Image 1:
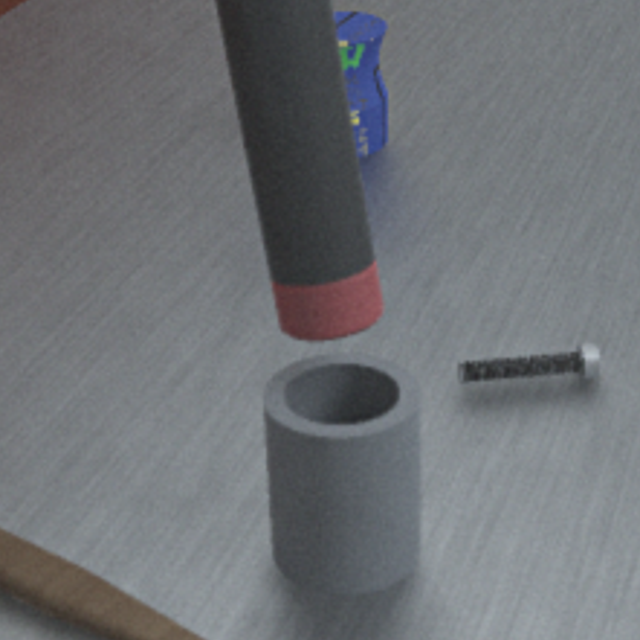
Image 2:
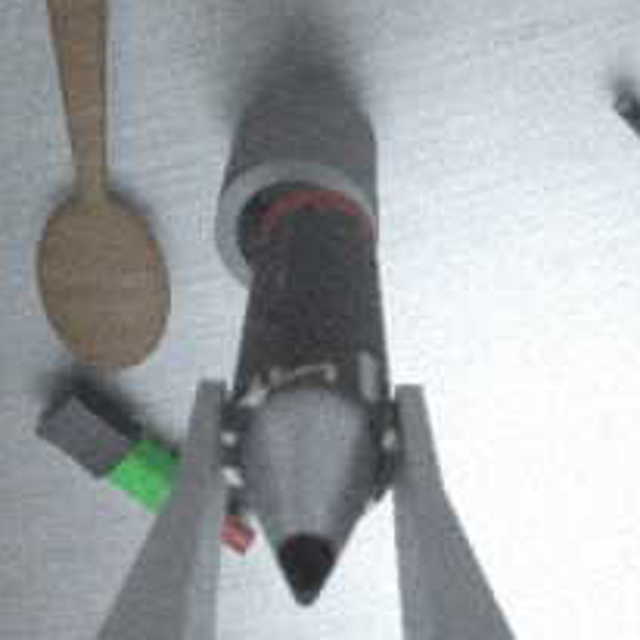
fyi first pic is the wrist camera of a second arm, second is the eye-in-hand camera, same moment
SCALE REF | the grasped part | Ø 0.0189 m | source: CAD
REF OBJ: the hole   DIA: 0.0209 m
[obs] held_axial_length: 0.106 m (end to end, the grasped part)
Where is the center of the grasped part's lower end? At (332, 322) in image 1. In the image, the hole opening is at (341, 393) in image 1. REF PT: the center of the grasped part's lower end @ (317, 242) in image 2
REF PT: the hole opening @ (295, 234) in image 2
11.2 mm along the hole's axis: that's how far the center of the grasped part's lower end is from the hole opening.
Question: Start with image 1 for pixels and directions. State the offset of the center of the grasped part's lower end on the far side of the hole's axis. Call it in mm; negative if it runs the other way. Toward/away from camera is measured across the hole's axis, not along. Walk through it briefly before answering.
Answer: Image 1: leading end at (332, 322), hole at (341, 393)
Image 2: leading end at (317, 242), hole at (295, 234)
Let g be the gap along the axis, d the offset away from image 1's camera, and s the offset to the right in image 1
s ≈ -1.2 mm
In image 1 it looks 12.7 mm out along the axis: 0.85 g + 0.53 d = 12.7
In image 2 it looks 0.9 mm out along the axis: 0.48 g - 0.6 d + 0.64 s = 0.9
Solving: g = 11.1 mm, d = 6.1 mm
Final answer: 6.1
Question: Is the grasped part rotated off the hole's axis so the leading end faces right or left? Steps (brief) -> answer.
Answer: Leading end at (332, 322)
50 mm back along its center line: (281, 45)
If it were straight, that would be at (323, 51)
The difference has a component of 42.8 px left
At about 6.09 px/mm, that's 42.8 / 6.09 = 7.0 mm
Its back end leans asin(7.0 / 50) = 8° that way, so its leading end points right
Final answer: Right
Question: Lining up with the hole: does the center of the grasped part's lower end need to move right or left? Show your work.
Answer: Leading end at (332, 322), hole at (341, 393)
Gap along the axis ≈ 11.2 mm
Pushed straight in, it lands at (334, 375)
Its miss has a component of 6.9 px left
Scale that way ≈ 5.55 px/mm
Offset = 6.9 / 5.55 = 1.2 mm
Final answer: Right
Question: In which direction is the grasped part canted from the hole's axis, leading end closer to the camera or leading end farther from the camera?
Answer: Closer
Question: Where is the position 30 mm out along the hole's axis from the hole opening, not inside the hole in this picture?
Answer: (337, 241)
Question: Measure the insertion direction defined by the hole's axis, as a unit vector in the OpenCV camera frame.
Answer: [0.05, 0.87, 0.50]
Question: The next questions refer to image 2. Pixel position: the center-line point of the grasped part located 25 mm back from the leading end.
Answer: (315, 294)
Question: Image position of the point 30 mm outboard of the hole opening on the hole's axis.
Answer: (286, 328)
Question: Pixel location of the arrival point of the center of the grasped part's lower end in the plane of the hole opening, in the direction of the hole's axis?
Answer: (319, 211)
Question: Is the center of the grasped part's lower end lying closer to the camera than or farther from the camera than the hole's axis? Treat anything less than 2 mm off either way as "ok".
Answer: Closer
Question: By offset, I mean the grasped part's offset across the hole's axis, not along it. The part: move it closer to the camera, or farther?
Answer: Farther
